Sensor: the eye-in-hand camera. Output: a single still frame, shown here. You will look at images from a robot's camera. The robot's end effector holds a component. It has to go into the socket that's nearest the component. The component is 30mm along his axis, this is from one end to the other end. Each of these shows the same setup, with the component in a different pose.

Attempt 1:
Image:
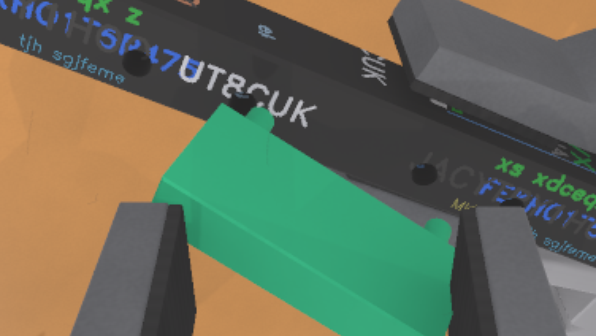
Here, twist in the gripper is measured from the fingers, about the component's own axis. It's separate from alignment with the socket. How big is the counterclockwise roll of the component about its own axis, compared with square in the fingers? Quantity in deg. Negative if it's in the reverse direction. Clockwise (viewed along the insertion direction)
-25

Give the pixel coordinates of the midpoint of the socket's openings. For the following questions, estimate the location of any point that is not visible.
[336, 140]

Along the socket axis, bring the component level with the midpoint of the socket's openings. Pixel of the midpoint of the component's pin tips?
[351, 143]

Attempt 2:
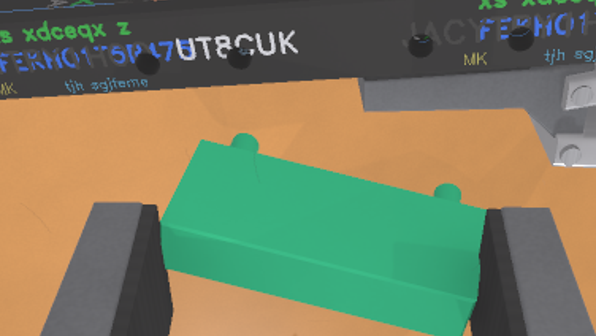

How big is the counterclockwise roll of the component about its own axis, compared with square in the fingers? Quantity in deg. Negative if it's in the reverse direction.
-8

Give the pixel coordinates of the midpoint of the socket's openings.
[328, 52]

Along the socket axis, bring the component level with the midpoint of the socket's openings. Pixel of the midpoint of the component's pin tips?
[358, 71]

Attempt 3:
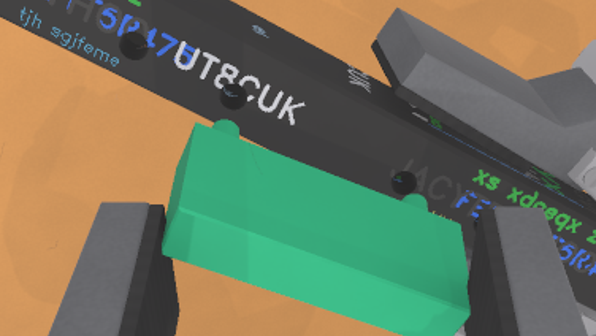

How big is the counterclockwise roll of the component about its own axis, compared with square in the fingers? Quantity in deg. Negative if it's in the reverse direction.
-25

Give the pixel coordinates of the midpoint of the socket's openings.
[321, 141]

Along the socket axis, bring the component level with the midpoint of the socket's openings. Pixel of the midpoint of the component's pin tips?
[321, 141]

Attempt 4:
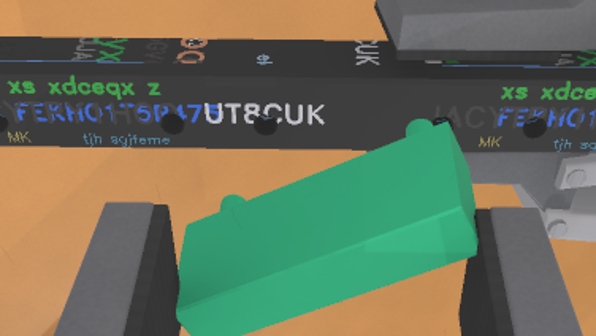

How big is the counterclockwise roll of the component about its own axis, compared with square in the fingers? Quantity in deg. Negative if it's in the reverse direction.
27

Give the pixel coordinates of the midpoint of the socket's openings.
[353, 126]

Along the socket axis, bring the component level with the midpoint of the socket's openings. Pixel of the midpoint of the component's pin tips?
[324, 83]

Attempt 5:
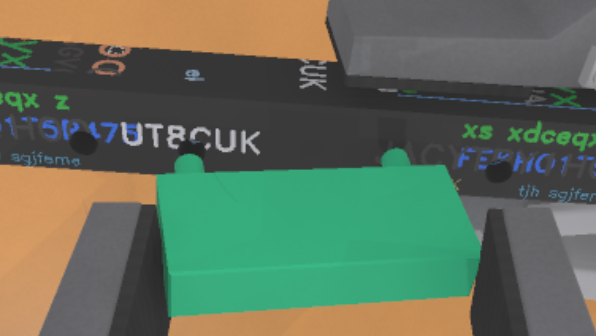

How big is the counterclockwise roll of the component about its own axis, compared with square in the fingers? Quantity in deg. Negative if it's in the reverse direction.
-7

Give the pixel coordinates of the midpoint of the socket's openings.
[293, 157]

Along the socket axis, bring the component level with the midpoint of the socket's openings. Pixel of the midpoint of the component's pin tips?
[294, 144]

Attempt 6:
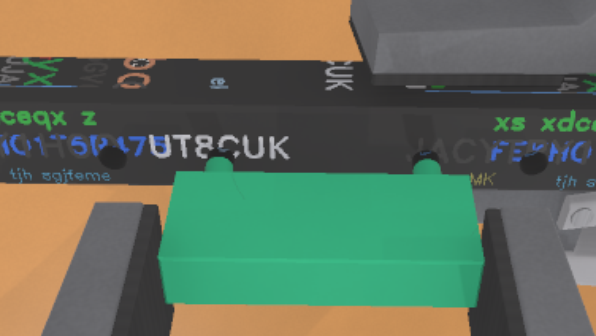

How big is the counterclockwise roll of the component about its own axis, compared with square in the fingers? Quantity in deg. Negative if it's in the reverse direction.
0

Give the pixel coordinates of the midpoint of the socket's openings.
[323, 160]

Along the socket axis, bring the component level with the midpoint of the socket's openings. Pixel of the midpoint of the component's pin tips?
[323, 160]

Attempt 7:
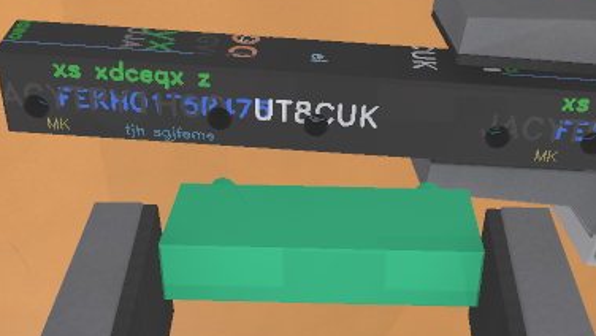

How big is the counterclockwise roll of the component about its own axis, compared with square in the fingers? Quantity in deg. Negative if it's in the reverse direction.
0

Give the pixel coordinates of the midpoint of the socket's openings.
[406, 131]

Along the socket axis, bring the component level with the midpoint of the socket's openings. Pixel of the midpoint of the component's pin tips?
[329, 127]

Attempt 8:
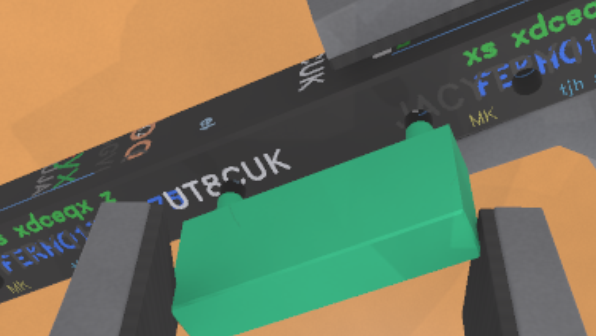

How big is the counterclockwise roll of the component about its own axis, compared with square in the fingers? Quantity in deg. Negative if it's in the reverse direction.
25

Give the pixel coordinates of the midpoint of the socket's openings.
[322, 157]

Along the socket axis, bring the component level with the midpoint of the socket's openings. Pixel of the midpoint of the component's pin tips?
[322, 157]
